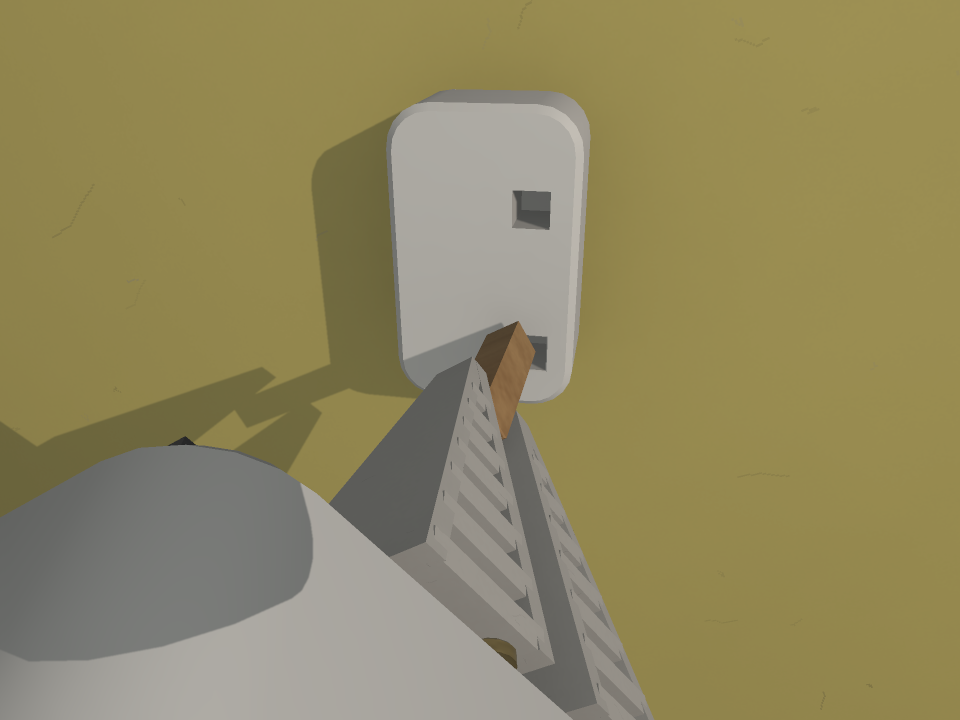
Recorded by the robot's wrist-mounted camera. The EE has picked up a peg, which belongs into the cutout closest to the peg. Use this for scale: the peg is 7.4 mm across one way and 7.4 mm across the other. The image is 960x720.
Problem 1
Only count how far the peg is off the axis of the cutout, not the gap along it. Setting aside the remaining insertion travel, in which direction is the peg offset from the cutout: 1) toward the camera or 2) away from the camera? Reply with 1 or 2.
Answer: 1

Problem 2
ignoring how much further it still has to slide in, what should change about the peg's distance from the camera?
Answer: make it farther

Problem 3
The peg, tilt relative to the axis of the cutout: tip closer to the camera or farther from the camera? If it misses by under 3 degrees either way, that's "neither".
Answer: neither

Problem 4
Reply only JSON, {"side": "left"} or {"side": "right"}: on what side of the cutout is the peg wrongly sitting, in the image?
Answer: {"side": "left"}

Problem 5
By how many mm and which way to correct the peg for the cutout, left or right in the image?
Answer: 3.8 mm right

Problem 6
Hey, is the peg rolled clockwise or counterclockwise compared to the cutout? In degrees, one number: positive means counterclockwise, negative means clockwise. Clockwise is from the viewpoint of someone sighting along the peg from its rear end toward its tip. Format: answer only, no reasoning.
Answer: 29

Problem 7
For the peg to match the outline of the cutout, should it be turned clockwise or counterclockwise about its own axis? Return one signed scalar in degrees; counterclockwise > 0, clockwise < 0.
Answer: -29

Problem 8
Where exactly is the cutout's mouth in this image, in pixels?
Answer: (527, 353)

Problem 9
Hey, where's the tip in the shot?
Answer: (511, 342)

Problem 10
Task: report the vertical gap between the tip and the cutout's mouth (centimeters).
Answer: 0.31 cm

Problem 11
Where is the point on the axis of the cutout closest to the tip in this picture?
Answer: (525, 359)

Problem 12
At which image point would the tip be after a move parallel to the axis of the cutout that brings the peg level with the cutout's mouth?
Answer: (513, 336)

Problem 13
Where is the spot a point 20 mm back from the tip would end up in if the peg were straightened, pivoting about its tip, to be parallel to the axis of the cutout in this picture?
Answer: (494, 389)

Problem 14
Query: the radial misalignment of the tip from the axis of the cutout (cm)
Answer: 0.47 cm

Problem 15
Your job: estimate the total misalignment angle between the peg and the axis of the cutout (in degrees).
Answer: 2 degrees
